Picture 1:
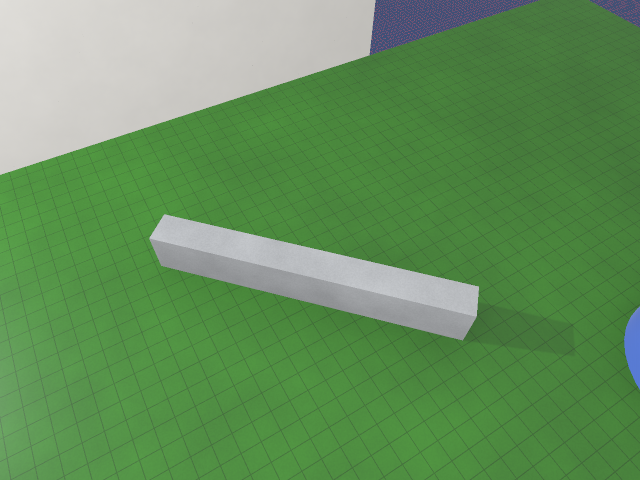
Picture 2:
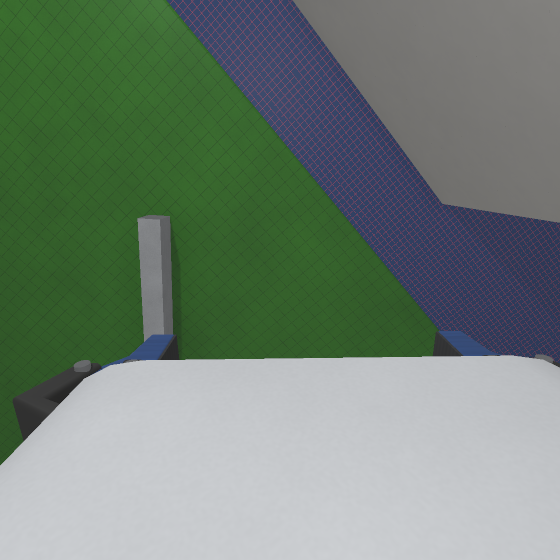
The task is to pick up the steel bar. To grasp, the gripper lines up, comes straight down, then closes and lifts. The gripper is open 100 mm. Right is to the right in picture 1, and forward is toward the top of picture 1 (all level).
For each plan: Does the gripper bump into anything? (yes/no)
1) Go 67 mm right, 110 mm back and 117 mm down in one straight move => no
